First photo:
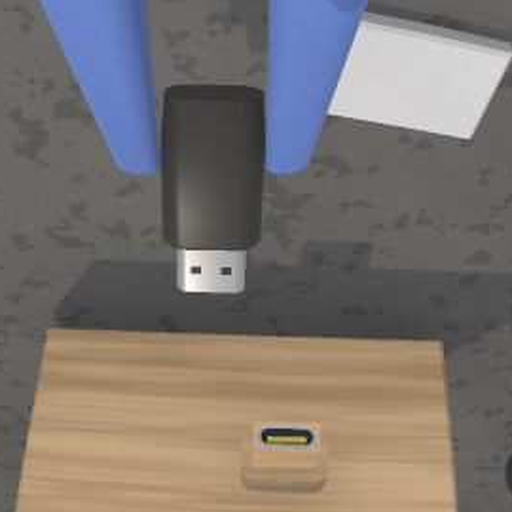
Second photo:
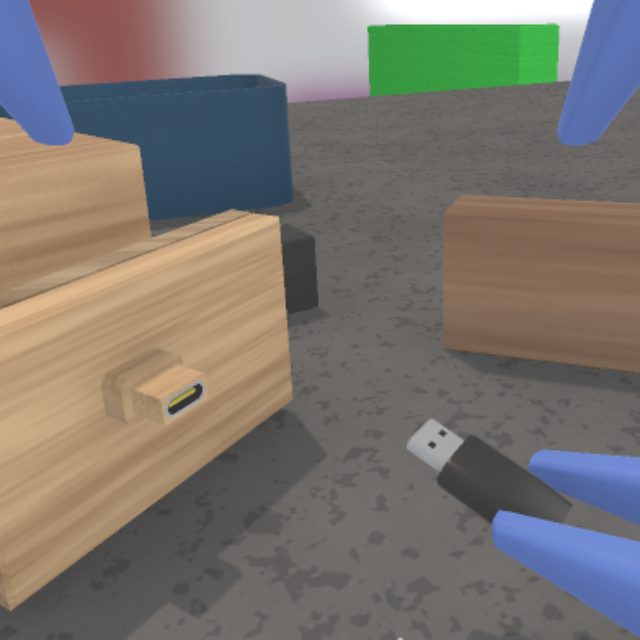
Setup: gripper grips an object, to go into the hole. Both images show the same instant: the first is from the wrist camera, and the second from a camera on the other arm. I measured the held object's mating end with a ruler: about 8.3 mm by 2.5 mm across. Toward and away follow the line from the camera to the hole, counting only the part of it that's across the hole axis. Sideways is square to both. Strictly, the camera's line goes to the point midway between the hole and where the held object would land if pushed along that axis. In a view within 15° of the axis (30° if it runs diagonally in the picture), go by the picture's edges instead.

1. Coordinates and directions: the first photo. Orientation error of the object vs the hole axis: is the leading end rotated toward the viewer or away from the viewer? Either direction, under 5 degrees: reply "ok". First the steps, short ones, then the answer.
Leading end at [211, 288]
20 mm back along its center line: [213, 139]
If it were straight, that would be at [204, 178]
The difference has a component of 48.6 px away from the viewer
At about 6.57 px/mm, that's 48.6 / 6.57 = 7.4 mm
Its rear end leans asin(7.4 / 20) = 22° that way, so its leading end points toward the viewer
Answer: toward

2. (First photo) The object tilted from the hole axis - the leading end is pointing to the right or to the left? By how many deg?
left, 1 degree
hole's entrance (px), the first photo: [286, 437]
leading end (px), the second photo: [418, 432]
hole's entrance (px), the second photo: [185, 398]
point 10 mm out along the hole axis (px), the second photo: [226, 412]
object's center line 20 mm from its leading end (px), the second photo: [525, 507]
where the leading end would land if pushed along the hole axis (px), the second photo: [226, 374]
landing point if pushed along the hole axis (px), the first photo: [220, 432]
